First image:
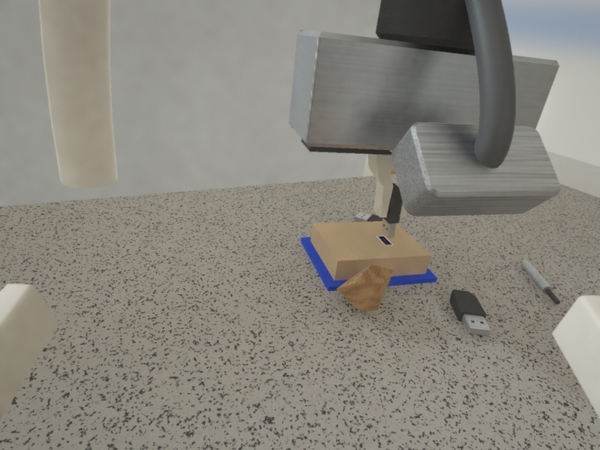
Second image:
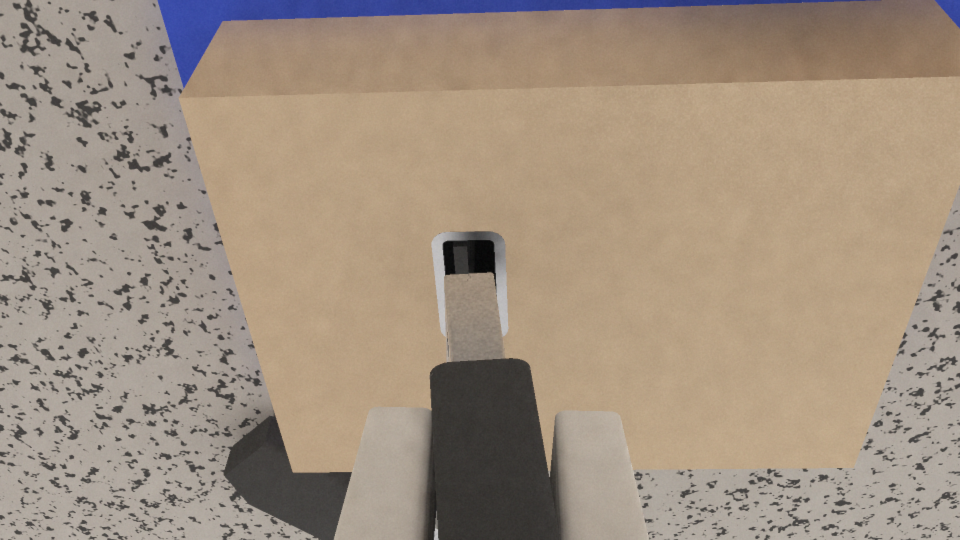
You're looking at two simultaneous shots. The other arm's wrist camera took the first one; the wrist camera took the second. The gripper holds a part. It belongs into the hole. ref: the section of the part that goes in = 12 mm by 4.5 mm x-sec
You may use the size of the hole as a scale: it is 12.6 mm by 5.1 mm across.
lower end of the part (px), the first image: (387, 233)
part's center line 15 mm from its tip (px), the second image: (482, 448)
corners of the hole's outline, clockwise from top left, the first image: (377, 236), (383, 236), (392, 244), (385, 245)
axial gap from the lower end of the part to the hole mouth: 6.3 mm
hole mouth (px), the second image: (471, 288)
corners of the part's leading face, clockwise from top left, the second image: (443, 273), (493, 270), (492, 362), (446, 365)
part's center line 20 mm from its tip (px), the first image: (390, 208)

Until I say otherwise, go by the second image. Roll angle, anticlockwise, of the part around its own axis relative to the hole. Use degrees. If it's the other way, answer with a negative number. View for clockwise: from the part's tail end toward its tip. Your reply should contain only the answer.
-3

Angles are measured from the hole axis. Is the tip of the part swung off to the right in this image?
No.

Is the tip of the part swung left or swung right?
It's swung left.
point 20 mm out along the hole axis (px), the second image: (463, 448)
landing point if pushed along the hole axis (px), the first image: (385, 241)

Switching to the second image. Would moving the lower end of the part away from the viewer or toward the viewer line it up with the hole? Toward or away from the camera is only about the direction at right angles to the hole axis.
away

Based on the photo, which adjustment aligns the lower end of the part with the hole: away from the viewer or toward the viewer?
away
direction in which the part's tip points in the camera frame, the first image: [0.00, 0.88, 0.47]
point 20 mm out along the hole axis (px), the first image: (390, 215)
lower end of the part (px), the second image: (468, 319)
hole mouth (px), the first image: (384, 240)
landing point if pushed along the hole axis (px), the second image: (471, 275)

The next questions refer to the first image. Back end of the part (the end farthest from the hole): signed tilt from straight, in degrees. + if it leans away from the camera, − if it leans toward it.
-3°

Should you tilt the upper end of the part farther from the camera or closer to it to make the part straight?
farther

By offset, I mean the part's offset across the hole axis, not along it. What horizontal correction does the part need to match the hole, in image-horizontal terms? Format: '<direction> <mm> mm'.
left 0.9 mm

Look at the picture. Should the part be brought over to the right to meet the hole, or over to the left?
left
